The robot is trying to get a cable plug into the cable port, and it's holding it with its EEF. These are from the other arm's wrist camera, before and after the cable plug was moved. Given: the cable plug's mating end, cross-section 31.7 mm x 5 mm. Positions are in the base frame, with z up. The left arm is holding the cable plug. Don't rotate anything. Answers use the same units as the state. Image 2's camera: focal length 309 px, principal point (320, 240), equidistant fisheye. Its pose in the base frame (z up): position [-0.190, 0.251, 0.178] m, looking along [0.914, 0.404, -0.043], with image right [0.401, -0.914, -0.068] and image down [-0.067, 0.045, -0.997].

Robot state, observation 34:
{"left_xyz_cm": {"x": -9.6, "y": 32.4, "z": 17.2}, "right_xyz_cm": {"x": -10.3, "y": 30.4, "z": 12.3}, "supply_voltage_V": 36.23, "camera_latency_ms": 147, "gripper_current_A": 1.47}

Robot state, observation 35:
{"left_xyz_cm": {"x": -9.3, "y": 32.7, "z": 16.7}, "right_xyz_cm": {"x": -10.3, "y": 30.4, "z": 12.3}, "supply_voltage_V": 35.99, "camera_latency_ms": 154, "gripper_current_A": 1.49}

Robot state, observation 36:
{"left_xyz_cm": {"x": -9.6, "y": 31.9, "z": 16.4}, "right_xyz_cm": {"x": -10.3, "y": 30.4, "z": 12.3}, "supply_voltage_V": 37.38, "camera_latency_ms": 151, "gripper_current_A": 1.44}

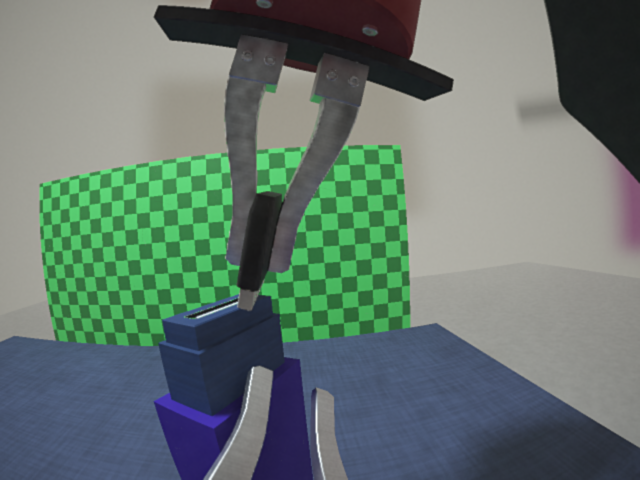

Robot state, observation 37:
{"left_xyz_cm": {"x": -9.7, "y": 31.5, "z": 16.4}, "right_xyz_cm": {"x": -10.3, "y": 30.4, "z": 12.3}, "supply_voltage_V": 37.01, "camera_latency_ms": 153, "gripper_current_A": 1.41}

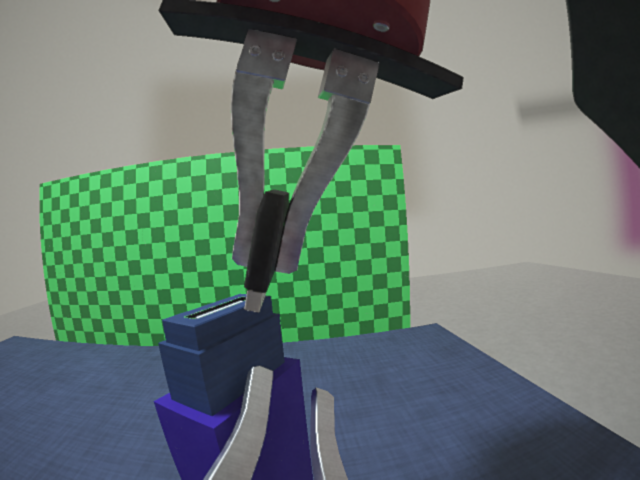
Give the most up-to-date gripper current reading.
1.41 A
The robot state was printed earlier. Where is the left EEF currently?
{"x": -9.7, "y": 31.5, "z": 16.4}
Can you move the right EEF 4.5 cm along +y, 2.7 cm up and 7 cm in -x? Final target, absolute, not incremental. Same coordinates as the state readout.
{"x": -17.3, "y": 34.9, "z": 15.0}
